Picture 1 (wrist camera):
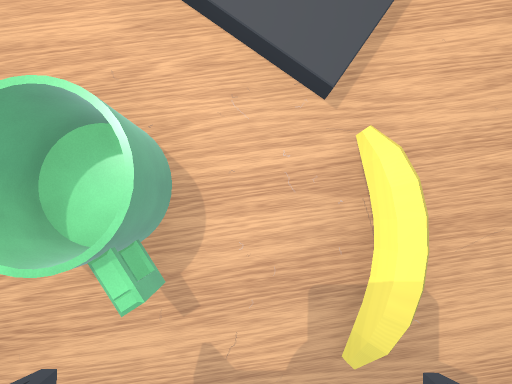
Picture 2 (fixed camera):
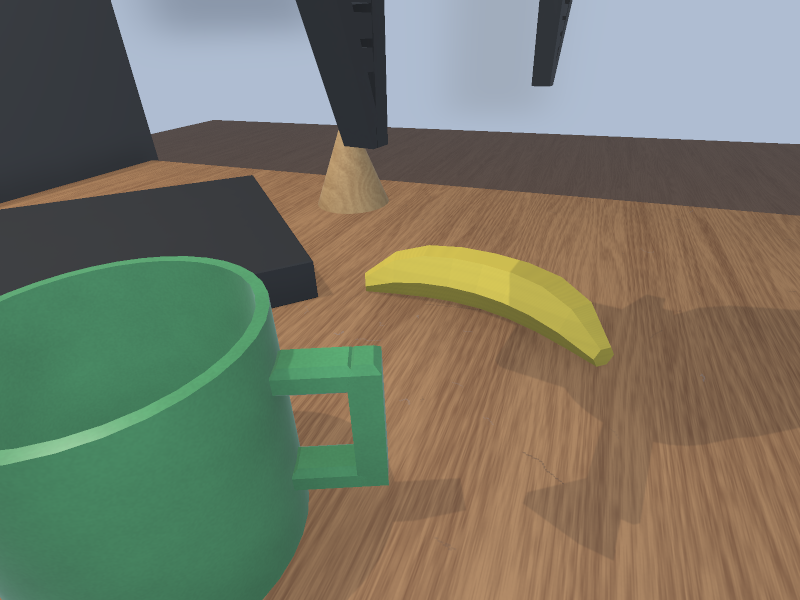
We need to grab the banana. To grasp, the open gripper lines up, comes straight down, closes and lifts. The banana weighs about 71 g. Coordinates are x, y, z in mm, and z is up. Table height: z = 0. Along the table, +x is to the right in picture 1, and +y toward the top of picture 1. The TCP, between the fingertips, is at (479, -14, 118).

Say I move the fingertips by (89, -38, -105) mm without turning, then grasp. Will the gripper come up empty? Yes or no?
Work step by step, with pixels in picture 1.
Open fingertips: (306, 358) and (488, 360)
Their height above the table: 13 mm
Way in: clear.
The fingers overlap it by 6 mm from their tips.
They meet a corner or a slope.
That's too steep for friction to hold.
Answer: Yes
